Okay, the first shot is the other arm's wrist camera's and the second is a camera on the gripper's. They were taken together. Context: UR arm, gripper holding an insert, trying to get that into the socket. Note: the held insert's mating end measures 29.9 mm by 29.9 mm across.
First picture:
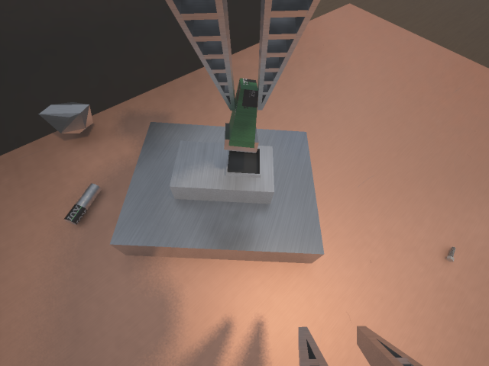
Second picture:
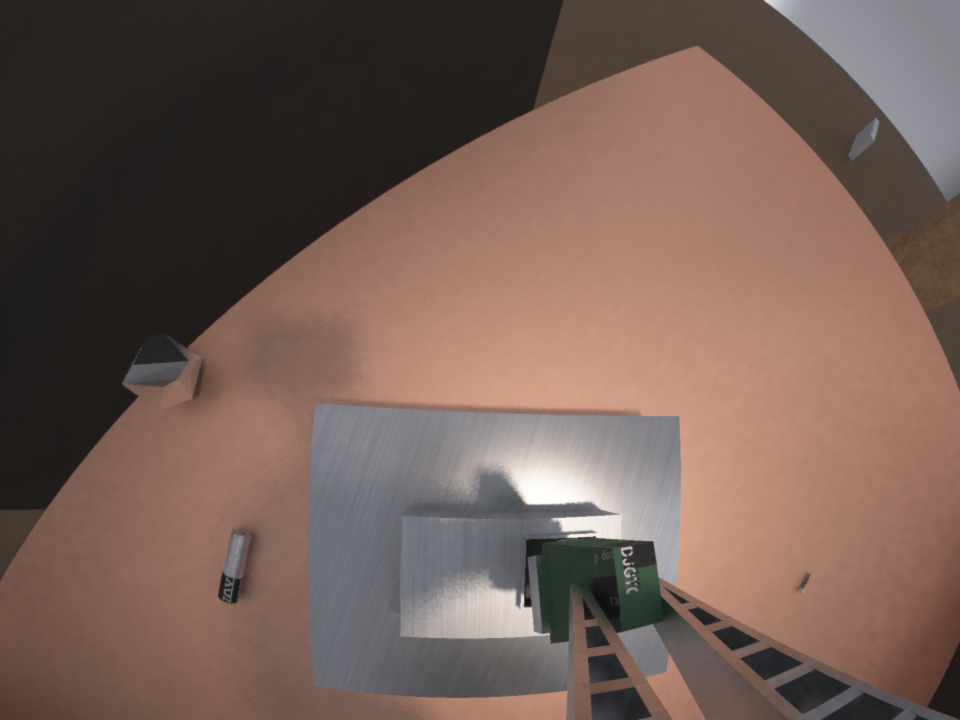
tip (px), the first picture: x=239, y=143
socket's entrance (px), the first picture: x=244, y=159
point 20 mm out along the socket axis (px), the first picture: x=245, y=147
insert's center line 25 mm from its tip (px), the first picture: x=243, y=119
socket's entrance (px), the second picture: x=560, y=572
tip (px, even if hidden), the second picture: x=565, y=590
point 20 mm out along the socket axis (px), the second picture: x=574, y=583
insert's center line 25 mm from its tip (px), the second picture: x=592, y=589
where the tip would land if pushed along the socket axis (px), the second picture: x=548, y=573
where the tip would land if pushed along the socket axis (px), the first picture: x=238, y=159
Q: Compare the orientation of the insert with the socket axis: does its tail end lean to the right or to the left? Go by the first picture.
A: right
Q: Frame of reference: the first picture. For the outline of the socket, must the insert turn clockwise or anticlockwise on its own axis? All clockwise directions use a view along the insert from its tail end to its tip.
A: clockwise
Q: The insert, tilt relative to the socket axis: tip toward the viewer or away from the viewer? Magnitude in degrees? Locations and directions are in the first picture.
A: 17° toward
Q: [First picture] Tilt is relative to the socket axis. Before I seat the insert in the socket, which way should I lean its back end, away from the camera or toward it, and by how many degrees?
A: Toward the camera, by 17 degrees.
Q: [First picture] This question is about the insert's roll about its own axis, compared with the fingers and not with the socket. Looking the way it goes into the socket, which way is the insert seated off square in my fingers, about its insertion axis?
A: Counterclockwise
